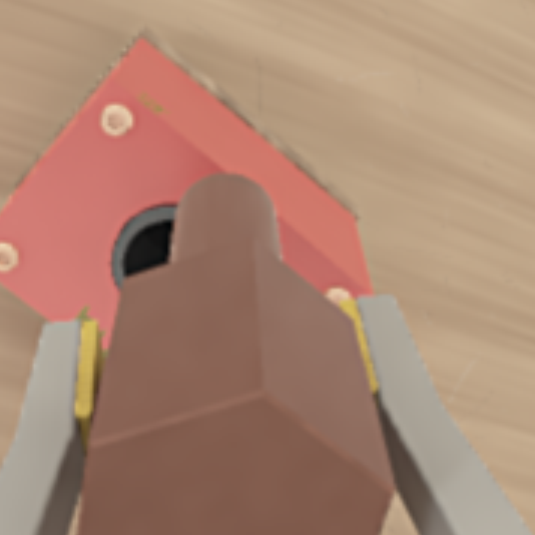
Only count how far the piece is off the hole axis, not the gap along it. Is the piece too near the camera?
Yes
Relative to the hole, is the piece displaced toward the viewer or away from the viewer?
Toward the viewer
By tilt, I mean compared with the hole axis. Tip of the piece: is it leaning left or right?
Left.
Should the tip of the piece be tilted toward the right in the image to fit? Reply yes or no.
yes
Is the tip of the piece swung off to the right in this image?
No.
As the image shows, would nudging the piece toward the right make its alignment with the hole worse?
Yes
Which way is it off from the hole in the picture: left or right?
Right
